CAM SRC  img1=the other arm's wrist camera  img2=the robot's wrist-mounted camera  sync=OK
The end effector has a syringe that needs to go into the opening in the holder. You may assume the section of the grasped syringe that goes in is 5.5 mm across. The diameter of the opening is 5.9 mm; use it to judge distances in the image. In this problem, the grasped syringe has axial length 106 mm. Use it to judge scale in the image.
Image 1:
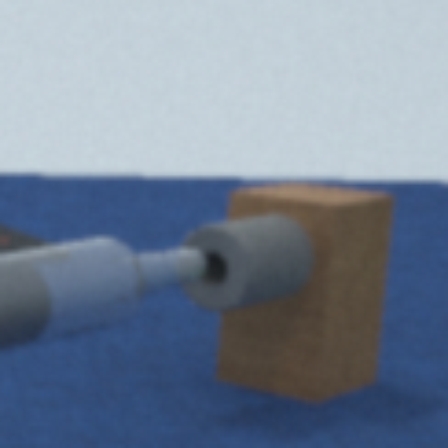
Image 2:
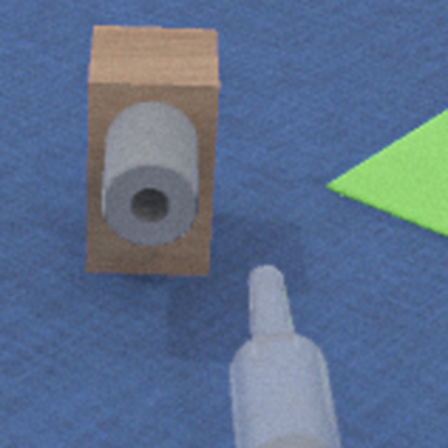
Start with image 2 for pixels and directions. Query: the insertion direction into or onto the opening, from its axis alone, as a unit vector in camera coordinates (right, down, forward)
[0.00, -0.50, 0.86]
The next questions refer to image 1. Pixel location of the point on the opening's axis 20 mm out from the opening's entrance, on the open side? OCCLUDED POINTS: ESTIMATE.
(140, 283)
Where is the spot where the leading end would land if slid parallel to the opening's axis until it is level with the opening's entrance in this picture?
(299, 244)
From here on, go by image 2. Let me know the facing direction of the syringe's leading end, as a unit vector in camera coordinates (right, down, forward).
[-0.02, -0.50, 0.86]
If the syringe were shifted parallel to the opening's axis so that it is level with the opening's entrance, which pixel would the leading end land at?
(255, 172)
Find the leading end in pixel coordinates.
(265, 280)
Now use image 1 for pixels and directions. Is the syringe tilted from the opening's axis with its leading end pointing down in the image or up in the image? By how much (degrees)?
0 degrees
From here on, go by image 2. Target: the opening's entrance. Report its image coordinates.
(150, 205)
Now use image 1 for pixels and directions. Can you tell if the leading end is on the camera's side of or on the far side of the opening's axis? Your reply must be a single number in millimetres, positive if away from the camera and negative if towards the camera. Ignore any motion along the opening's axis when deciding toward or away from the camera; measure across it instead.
-16
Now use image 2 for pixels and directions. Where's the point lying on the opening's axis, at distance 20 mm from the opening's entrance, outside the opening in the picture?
(148, 278)
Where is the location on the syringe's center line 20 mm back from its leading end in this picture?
(277, 369)
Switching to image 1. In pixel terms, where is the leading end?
(192, 264)
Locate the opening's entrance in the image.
(212, 269)
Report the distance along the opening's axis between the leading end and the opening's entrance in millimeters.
29 mm
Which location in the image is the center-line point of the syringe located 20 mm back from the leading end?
(109, 282)
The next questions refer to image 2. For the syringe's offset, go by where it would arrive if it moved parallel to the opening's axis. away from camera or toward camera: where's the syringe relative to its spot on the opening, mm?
toward camera, 5 mm
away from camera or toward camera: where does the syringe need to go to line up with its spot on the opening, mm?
away from camera, 5 mm
